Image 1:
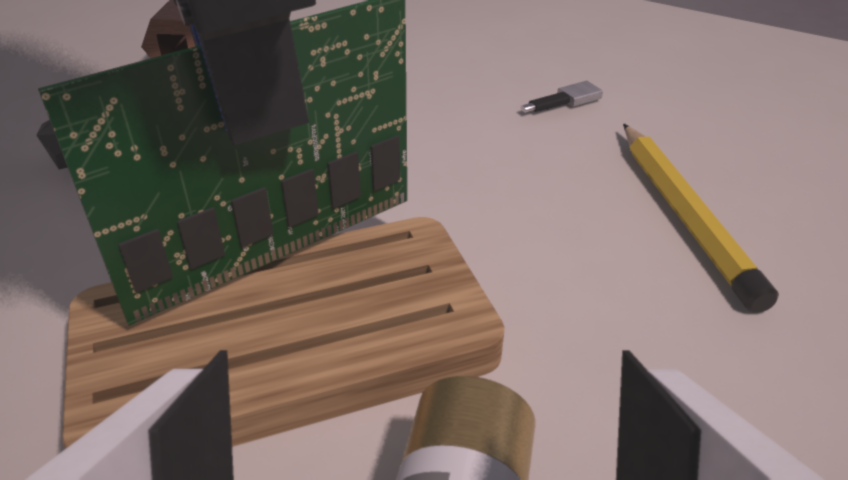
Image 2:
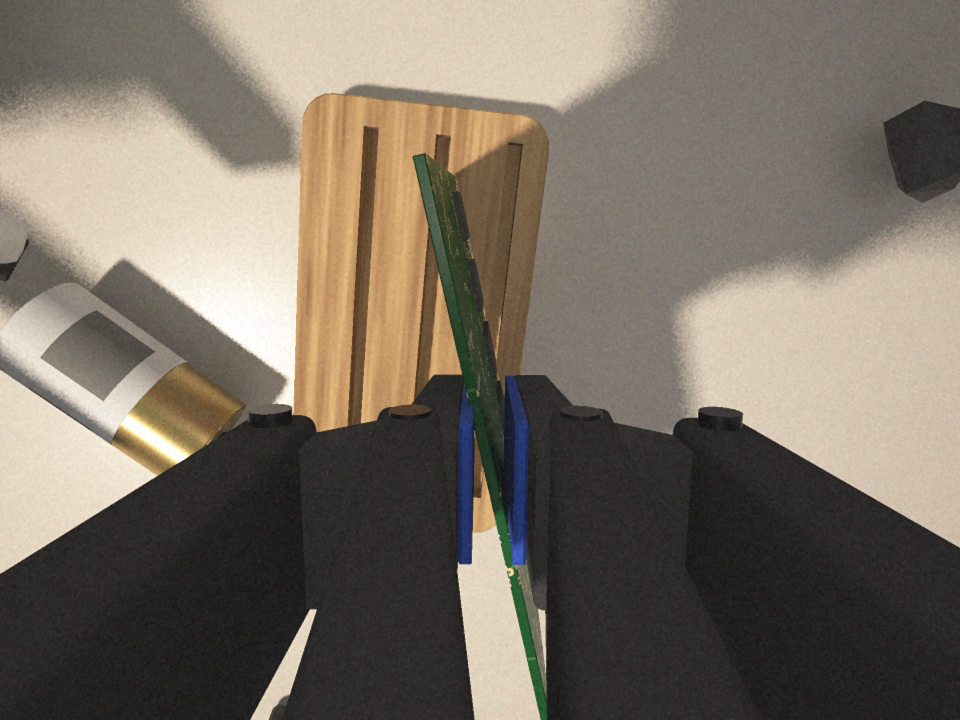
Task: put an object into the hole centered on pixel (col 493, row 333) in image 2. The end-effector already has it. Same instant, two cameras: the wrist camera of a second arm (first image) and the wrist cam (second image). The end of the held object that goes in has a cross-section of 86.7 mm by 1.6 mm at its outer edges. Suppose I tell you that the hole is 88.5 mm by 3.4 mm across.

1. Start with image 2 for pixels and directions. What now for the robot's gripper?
Twist the object 18° clockwise, as seen from its tail end. Shift the object 0.7 mm right and 5.8 mm up in the image. Then guide it straight in.

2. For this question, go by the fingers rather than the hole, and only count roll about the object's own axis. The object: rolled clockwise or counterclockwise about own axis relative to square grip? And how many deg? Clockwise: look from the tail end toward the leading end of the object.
Counterclockwise, 12°
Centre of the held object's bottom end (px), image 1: x=281, y=255
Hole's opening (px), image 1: x=262, y=267
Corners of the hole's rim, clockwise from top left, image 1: x=95, y=299, x=408, y=231, x=412, y=237, x=95, y=308
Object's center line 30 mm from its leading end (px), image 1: x=267, y=165
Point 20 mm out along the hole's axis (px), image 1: x=251, y=209
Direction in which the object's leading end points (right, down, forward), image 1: [-0.01, 0.77, 0.64]
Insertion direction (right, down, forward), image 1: [-0.01, 0.78, 0.63]
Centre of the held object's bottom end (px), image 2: x=490, y=359
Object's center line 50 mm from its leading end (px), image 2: x=490, y=437
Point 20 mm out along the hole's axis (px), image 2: x=494, y=353
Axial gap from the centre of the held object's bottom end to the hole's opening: 2.6 mm
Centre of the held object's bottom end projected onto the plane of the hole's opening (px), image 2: x=490, y=356
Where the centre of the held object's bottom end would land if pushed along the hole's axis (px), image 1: x=283, y=262
